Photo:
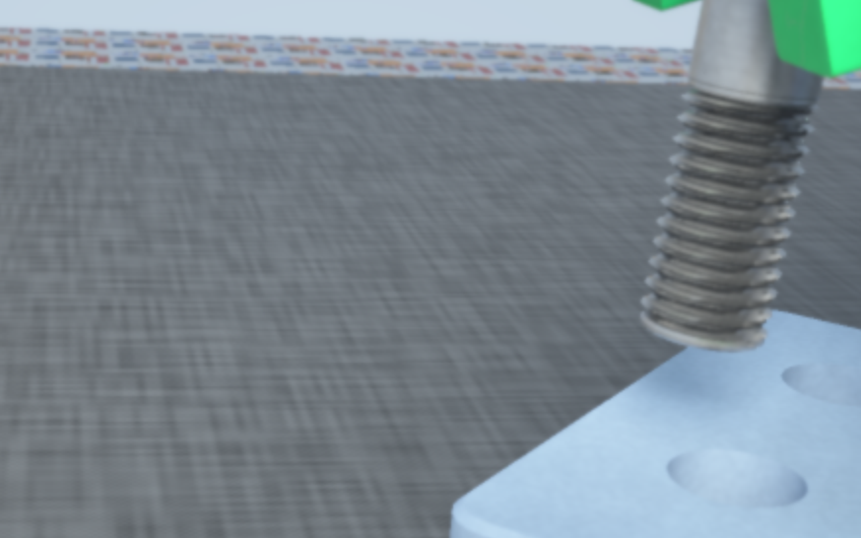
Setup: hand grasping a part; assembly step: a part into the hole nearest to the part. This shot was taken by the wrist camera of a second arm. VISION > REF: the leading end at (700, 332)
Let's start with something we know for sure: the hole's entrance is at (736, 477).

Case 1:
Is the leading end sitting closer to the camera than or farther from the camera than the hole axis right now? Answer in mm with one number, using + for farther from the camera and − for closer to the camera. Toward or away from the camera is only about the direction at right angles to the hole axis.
-2

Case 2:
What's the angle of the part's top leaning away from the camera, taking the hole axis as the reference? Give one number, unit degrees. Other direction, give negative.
+3

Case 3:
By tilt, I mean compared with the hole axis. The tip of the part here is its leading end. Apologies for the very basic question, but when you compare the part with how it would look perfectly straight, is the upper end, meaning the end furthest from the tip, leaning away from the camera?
Yes

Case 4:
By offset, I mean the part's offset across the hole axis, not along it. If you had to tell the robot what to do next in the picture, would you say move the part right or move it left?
I'd say move it right.

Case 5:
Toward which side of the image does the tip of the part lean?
Left

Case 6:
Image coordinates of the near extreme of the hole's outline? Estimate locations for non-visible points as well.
(733, 505)

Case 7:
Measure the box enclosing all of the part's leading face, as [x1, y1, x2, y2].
[639, 313, 763, 353]

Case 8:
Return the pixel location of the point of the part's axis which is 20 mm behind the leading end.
(755, 75)

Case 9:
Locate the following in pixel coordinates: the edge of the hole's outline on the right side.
(807, 488)

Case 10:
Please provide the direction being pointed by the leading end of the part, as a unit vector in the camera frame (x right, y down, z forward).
[-0.13, 0.94, 0.31]

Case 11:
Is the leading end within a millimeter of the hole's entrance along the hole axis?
No

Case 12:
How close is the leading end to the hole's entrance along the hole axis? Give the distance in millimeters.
12 mm

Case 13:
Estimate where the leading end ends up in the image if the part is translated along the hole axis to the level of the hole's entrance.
(680, 477)

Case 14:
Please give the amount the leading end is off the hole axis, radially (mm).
5 mm

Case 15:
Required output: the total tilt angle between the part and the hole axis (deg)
5°
